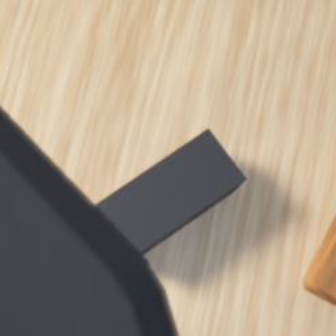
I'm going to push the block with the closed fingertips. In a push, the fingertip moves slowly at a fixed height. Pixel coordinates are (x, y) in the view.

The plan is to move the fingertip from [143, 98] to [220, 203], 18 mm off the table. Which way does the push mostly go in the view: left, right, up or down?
down

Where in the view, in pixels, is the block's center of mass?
[166, 199]

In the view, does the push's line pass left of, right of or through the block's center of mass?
Right of it

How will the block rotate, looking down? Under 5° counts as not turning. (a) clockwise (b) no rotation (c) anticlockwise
a
